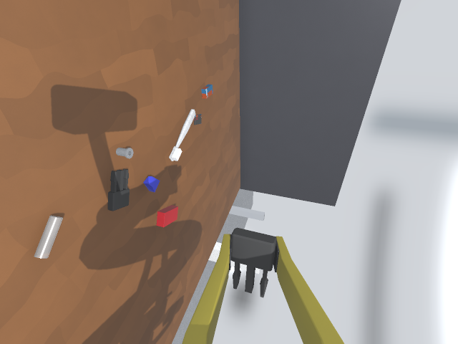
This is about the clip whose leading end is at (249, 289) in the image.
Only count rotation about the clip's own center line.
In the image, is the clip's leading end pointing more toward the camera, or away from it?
Away
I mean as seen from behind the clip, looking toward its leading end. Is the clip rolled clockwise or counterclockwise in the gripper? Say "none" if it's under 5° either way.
Clockwise
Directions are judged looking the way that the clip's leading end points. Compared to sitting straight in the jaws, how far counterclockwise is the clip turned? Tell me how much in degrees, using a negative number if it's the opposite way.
-17.7
